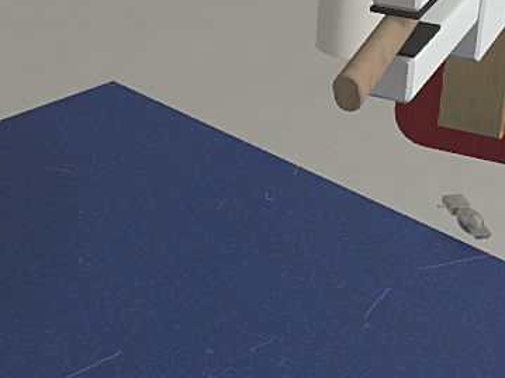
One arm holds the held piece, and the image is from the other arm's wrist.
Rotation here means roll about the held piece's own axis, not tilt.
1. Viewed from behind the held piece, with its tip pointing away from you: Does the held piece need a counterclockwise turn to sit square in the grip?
Yes

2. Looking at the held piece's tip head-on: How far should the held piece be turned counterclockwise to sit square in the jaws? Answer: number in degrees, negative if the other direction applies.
-16

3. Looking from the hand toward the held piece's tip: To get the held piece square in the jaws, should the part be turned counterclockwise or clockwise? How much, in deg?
Counterclockwise, 16°

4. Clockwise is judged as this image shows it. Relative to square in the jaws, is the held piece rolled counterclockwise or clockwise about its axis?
Counterclockwise

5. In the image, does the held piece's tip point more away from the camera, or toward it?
Toward
